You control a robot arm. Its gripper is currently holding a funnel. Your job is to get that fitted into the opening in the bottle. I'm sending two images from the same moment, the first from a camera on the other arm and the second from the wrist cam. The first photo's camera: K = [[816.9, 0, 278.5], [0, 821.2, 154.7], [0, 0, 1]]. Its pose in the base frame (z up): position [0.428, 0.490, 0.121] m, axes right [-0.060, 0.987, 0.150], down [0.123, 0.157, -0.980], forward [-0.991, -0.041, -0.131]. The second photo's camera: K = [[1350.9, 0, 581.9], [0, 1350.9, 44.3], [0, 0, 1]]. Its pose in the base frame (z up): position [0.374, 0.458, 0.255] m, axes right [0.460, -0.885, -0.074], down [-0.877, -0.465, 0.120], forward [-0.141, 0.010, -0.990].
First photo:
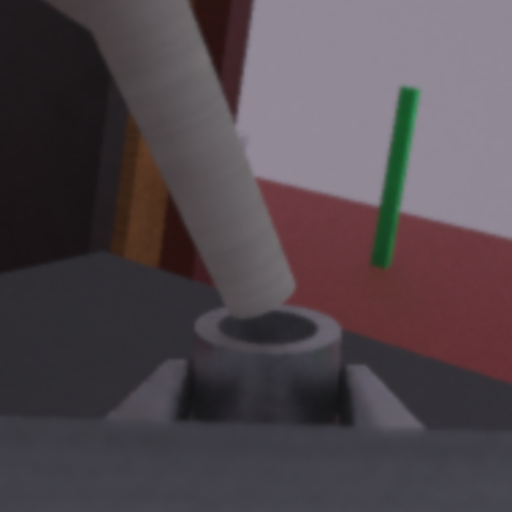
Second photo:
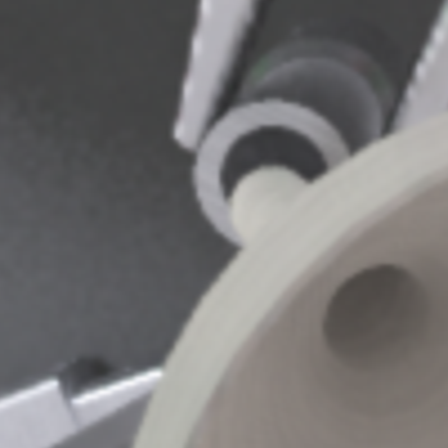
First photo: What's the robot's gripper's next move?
Tilt the funnel's rear end 23° right and 10° away from the camera, pivoting on its tip. Move the funnel 1.1 mm right and 2.5 mm toward the camera. Then push it straight in.
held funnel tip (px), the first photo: x=261, y=296
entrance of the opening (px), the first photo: x=268, y=326
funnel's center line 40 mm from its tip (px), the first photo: x=151, y=42
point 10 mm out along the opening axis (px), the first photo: x=270, y=258
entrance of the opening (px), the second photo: x=274, y=178
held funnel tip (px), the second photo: x=270, y=206
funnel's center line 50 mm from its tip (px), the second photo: x=396, y=338
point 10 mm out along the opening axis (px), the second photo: x=259, y=199
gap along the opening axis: 3.5 mm
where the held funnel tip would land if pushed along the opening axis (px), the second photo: x=275, y=198
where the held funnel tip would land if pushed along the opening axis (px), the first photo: x=260, y=320
